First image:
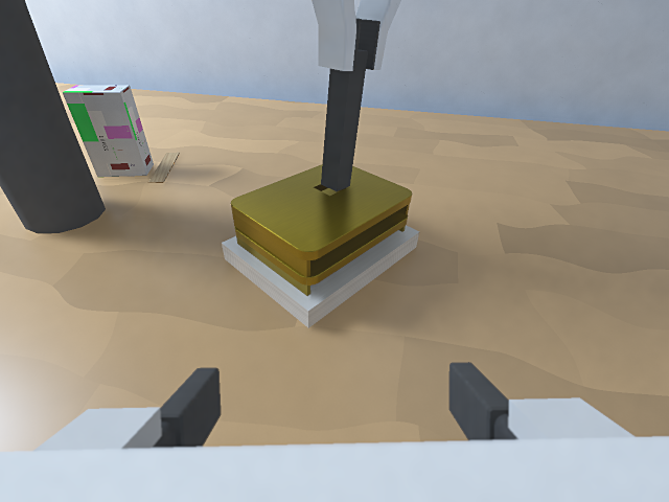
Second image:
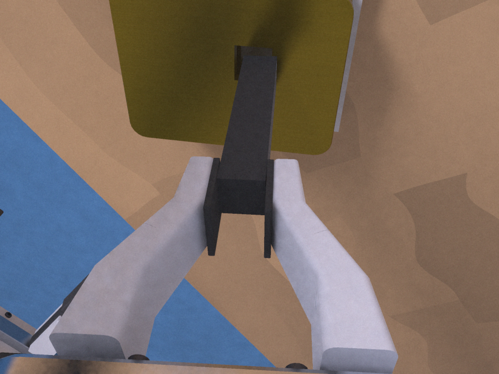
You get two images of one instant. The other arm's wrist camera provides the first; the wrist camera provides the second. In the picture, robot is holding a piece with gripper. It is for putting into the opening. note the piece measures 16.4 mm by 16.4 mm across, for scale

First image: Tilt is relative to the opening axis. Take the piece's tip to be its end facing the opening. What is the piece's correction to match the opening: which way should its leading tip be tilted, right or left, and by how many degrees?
Right, 3.6 degrees
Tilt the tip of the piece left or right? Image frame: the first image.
Right
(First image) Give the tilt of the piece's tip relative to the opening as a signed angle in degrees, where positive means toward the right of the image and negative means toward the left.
-3.6°
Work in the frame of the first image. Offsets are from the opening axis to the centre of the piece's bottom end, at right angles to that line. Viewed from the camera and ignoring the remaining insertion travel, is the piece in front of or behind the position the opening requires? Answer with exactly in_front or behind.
behind
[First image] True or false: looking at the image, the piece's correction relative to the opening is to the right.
False
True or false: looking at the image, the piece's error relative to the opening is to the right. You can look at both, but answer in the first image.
True
